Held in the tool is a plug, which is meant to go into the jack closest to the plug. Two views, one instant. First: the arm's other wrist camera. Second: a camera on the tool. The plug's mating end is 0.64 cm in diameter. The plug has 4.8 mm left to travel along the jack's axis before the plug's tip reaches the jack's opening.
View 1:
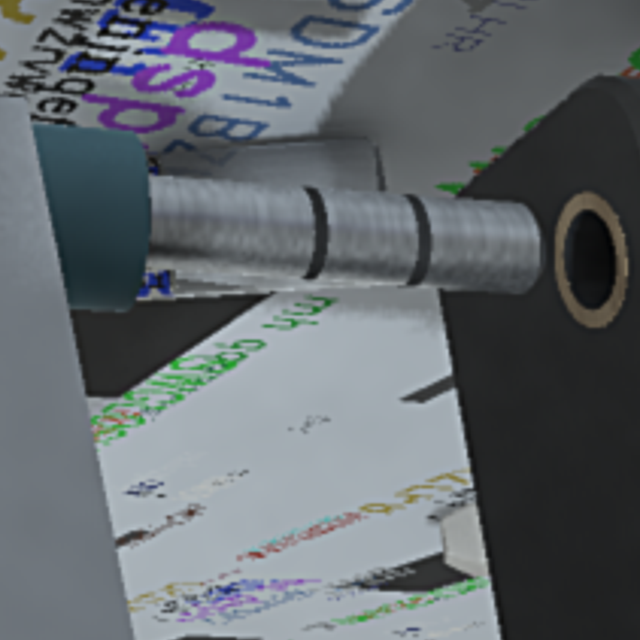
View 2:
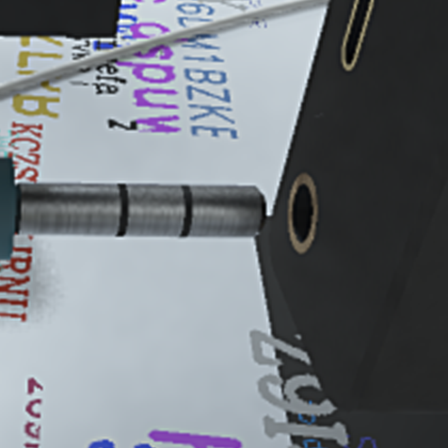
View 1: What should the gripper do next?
It's lined up and straight, so guide it straight in.
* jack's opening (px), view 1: x=589, y=259
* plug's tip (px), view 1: x=529, y=248
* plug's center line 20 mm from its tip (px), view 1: x=263, y=229
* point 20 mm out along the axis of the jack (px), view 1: x=326, y=240
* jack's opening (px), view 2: x=302, y=213
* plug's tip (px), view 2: x=260, y=211
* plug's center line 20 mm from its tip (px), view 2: x=94, y=209
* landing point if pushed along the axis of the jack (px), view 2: x=300, y=212
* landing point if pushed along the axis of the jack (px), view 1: x=592, y=253
